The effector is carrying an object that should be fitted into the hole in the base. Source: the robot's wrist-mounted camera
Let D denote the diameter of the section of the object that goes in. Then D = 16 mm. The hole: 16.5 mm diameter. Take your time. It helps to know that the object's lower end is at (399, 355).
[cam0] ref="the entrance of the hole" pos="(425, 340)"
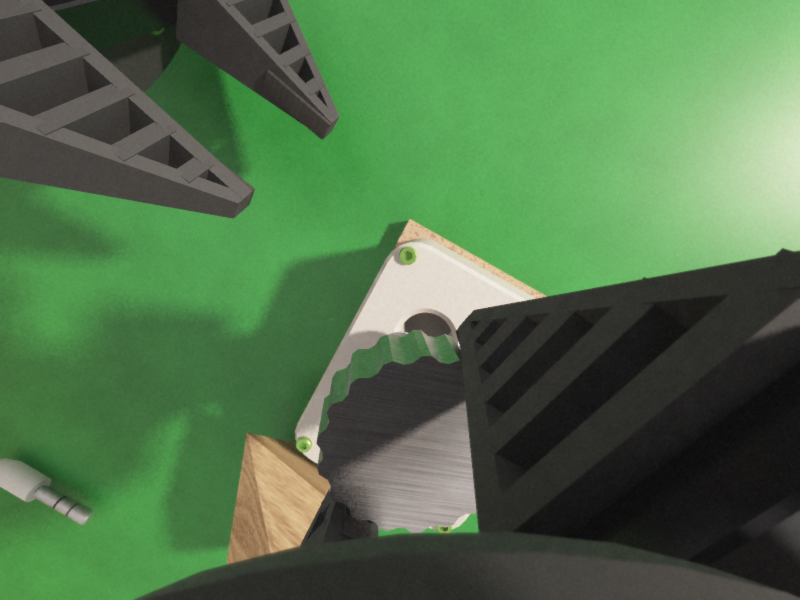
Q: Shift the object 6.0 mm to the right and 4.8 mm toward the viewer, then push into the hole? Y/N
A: No. Swing the object's rear end 14.1 degrees to the left, pivoting on its tip. Then make that move, and push it straight in.
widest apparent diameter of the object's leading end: 49 px
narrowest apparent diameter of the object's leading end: 45 px
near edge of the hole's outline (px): (433, 315)
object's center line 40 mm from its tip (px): (420, 445)
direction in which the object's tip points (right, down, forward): [-0.10, -0.28, 0.95]
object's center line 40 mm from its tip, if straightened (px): (370, 429)
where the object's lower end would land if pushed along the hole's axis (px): (402, 348)
